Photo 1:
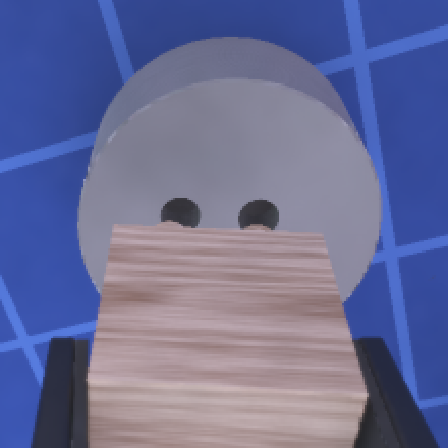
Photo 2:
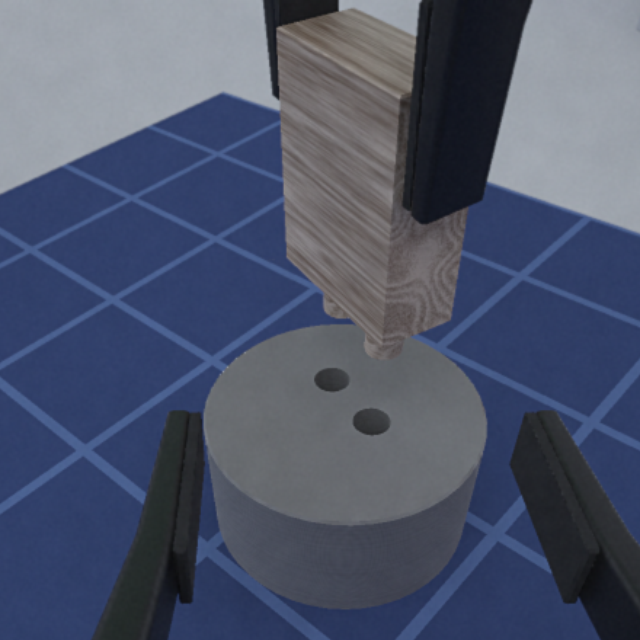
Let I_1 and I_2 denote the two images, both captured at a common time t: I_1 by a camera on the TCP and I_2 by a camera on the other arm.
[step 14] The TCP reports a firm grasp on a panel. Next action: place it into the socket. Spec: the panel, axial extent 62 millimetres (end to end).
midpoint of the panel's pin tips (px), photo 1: (212, 240)
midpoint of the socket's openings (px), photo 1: (219, 216)
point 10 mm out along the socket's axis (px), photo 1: (220, 236)
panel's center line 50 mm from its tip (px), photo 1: (218, 385)
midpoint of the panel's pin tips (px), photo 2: (361, 328)
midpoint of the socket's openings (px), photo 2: (351, 399)
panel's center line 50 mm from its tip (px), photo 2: (371, 116)
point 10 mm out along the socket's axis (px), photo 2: (352, 370)
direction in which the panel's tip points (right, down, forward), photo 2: [0.07, 0.68, 0.73]
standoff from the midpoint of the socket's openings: 20 mm
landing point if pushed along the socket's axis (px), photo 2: (357, 389)
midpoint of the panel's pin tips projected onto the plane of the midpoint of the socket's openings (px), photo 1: (210, 202)

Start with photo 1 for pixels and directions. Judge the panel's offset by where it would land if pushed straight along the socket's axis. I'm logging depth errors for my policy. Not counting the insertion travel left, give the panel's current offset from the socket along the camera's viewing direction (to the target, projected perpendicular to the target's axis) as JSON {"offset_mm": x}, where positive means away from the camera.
{"offset_mm": -4}

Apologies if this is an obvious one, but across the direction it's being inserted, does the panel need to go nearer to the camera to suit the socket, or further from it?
further

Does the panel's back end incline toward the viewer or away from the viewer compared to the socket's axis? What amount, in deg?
away, 1°

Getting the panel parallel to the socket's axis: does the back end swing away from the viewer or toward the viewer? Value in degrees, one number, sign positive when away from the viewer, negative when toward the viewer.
-1

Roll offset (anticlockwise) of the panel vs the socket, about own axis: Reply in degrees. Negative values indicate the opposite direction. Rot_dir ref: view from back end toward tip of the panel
-1

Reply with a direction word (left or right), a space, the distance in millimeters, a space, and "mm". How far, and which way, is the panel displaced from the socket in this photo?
left 2 mm

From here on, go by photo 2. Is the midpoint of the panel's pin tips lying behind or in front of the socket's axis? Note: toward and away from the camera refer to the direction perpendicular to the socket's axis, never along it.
behind
